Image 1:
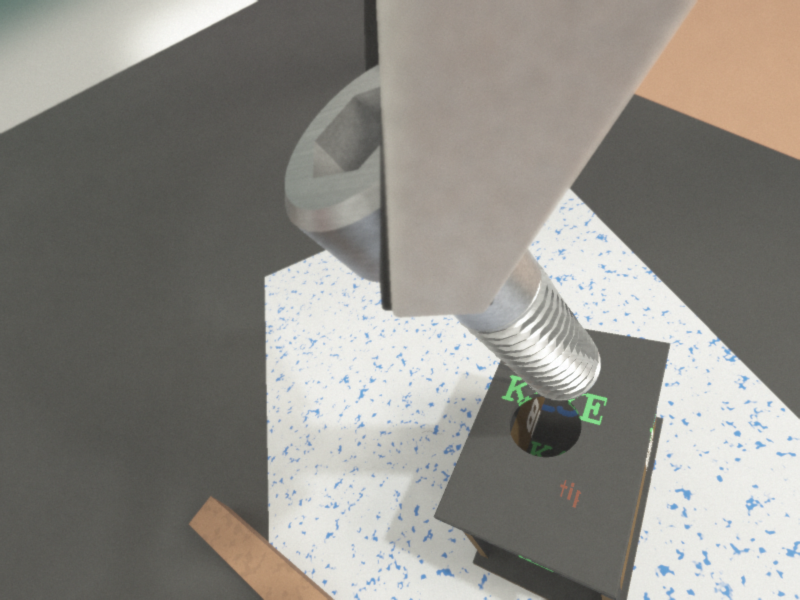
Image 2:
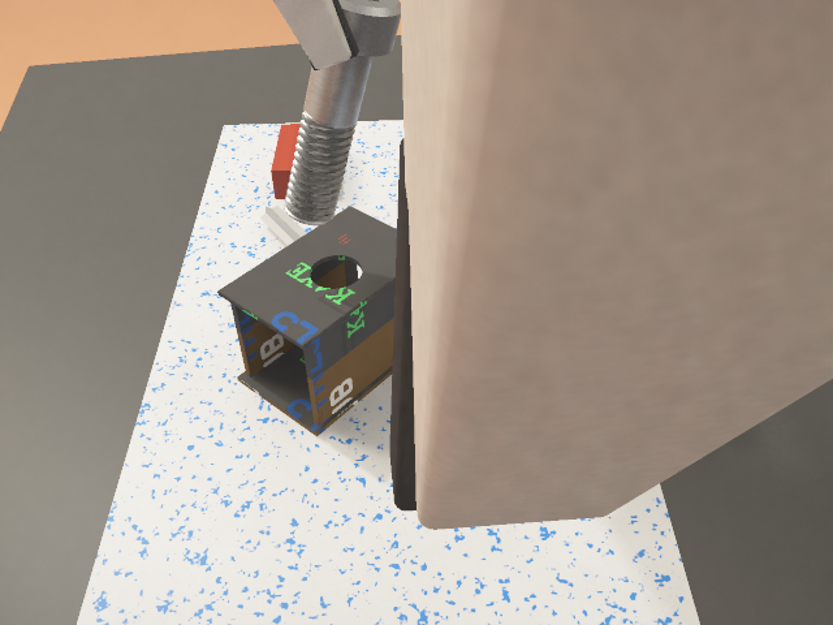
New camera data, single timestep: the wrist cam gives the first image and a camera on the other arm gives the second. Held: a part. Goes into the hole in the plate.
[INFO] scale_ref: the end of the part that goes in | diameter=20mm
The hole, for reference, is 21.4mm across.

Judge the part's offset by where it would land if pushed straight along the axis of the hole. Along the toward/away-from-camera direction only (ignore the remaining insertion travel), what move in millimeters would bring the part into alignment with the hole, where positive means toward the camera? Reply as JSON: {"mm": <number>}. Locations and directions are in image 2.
{"mm": 2.7}
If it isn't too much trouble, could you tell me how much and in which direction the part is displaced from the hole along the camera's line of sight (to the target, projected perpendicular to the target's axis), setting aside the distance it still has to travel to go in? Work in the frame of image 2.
2.7 mm away from the camera
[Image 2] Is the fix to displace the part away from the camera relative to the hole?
No
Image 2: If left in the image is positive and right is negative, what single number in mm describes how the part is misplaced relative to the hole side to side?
+7.8 mm
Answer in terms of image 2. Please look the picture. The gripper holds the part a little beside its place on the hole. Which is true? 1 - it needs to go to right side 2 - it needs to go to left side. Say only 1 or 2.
1
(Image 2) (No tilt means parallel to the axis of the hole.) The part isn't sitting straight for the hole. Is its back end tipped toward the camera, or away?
Away
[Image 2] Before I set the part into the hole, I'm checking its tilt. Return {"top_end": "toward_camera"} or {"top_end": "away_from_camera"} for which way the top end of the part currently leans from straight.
{"top_end": "away_from_camera"}
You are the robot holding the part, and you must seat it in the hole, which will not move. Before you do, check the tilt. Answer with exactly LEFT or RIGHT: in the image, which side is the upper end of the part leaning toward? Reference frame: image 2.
RIGHT
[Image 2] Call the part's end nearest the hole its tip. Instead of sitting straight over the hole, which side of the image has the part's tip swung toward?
Left
